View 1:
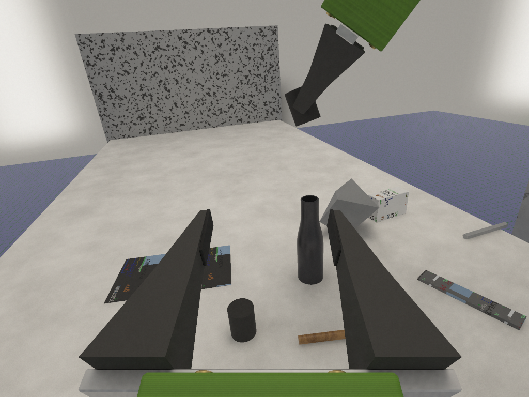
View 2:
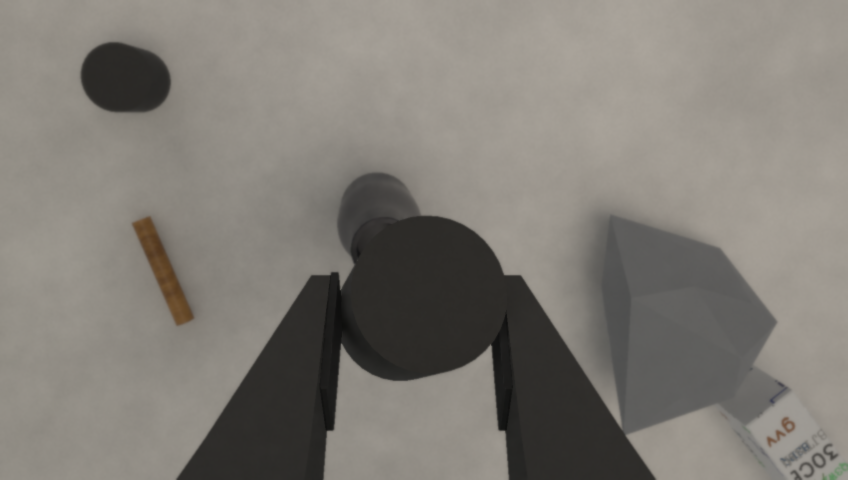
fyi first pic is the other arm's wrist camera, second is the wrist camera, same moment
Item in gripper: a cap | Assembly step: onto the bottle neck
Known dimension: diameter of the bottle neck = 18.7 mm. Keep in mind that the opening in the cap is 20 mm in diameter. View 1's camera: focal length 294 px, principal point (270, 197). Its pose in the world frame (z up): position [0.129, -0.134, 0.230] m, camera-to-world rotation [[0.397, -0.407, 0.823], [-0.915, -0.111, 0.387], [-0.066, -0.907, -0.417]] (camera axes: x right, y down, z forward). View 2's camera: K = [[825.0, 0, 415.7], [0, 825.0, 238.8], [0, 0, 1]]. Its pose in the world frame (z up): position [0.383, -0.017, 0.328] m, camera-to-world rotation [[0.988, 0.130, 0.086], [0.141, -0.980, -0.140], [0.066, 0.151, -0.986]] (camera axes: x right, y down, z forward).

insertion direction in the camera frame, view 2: [-0.07, -0.15, 0.99]
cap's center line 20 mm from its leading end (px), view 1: (300, 100)
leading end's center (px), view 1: (308, 121)

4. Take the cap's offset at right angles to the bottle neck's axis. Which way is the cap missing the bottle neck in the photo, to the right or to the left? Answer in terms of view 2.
It's missing it to the right.

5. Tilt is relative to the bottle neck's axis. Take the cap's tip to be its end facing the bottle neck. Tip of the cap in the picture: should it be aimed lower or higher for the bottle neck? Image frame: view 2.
higher
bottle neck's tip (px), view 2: (384, 250)
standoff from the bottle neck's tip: 78.1 mm

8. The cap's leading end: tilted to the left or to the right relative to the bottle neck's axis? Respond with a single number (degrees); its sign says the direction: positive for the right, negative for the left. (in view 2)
-6

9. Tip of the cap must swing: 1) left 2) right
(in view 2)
2
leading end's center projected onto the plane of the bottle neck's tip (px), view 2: (387, 248)
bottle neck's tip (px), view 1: (309, 198)
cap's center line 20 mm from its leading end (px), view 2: (418, 301)
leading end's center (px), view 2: (400, 315)
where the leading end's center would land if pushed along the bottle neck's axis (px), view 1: (309, 198)
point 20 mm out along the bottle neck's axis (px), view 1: (309, 180)
